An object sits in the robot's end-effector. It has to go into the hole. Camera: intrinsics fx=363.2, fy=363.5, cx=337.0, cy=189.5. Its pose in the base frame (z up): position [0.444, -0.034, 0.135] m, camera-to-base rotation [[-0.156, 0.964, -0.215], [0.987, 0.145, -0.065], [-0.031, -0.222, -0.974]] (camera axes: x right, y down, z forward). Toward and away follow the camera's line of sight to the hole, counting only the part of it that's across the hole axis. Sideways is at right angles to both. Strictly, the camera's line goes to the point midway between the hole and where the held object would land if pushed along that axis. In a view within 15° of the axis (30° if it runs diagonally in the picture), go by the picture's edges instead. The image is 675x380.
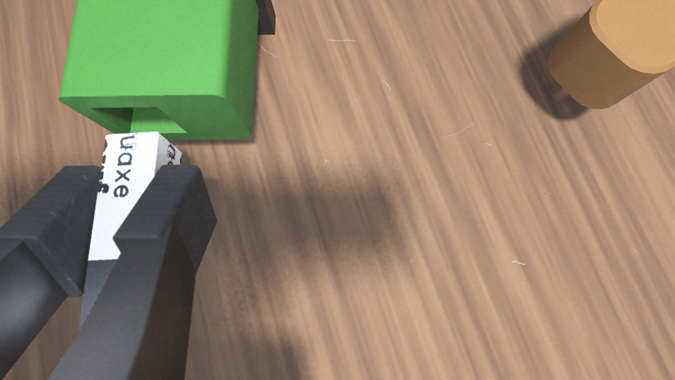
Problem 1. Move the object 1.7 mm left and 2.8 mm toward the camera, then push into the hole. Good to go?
Not yet. Swing the object's tail end 4° away from the camera, pivoting on its tip. Then make that move, and push it straight in.
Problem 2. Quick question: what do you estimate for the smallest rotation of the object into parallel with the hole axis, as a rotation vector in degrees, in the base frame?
[0, 3, -3]
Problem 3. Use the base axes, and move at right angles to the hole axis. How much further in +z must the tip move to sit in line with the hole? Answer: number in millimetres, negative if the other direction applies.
3.3
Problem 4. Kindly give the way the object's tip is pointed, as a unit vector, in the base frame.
[-0.98, -0.20, -0.05]
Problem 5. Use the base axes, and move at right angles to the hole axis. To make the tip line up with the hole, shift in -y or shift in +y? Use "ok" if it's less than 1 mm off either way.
ok
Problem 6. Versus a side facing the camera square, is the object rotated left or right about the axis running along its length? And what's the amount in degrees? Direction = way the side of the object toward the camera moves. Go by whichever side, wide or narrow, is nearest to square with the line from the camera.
Left, 31°
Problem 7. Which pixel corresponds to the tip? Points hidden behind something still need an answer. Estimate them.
(146, 142)
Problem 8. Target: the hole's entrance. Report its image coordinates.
(142, 121)
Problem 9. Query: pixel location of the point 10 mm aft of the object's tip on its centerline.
(143, 174)
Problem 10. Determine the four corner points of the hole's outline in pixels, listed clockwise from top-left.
(89, 107), (157, 107), (187, 132), (130, 133)
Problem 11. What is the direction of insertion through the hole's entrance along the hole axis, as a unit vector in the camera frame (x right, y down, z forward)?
[0.00, -0.97, 0.22]
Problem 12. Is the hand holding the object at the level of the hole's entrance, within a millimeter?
No
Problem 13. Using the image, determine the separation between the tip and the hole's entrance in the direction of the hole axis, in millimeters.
5.3 mm
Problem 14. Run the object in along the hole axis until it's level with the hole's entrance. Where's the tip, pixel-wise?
(148, 125)
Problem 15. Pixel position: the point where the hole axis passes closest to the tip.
(140, 138)
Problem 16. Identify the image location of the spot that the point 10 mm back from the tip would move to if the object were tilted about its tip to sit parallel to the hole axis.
(142, 175)
